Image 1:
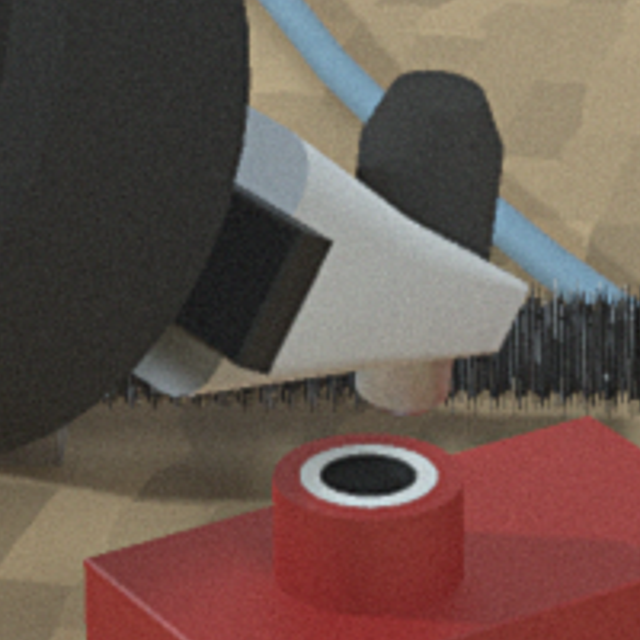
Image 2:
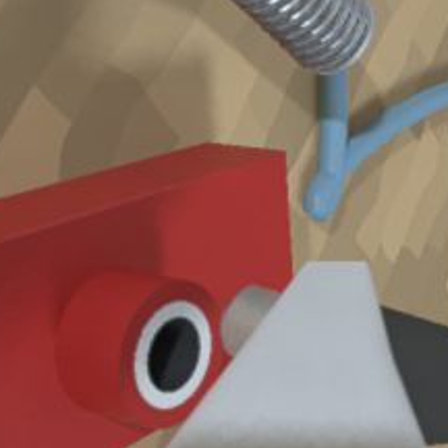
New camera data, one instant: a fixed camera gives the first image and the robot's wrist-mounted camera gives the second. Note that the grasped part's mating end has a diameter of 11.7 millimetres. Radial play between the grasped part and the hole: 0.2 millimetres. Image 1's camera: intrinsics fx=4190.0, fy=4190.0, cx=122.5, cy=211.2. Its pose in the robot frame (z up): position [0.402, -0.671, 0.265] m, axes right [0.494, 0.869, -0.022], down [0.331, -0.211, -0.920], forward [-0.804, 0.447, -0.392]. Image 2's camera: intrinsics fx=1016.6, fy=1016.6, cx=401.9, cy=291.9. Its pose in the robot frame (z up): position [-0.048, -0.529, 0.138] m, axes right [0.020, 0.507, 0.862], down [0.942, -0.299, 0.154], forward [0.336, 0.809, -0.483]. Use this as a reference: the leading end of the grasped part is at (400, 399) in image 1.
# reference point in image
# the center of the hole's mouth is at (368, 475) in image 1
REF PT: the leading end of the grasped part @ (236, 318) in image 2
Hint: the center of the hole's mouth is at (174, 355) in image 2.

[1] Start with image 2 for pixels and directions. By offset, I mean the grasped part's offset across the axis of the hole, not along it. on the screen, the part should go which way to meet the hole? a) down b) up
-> a

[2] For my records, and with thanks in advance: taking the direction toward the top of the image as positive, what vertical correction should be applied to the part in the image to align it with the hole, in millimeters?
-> -7.7 mm

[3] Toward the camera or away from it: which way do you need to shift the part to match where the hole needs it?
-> Toward

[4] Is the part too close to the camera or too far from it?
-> Too far

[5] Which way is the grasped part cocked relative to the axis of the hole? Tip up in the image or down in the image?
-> up

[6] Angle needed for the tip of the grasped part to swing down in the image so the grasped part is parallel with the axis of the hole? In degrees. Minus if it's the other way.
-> 6

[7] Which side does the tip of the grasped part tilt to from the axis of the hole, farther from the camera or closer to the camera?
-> closer

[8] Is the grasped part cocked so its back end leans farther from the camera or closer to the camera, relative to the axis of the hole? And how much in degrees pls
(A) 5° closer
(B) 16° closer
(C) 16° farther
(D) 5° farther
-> D

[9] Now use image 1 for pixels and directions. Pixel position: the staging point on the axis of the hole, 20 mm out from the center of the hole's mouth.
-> (368, 327)

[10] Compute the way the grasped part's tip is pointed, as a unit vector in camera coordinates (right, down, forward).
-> [-0.07, 0.88, 0.48]

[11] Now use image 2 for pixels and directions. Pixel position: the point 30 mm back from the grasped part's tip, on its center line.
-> (404, 375)

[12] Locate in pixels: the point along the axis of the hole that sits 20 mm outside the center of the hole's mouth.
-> (277, 380)

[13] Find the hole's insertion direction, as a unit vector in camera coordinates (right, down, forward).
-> [-0.86, -0.15, 0.48]

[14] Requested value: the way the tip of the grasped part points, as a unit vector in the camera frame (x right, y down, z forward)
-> [-0.87, -0.27, 0.41]

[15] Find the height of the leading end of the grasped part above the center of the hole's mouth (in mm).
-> 6.6 mm

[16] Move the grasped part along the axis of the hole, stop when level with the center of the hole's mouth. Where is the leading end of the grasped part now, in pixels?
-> (204, 311)

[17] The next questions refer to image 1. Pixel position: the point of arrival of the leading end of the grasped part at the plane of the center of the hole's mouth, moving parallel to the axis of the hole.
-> (400, 446)

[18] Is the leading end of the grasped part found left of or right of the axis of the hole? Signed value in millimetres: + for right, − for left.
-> 3.9

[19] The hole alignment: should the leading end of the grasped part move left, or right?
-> left

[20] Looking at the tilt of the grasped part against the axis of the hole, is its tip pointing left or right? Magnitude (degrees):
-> left, 6°
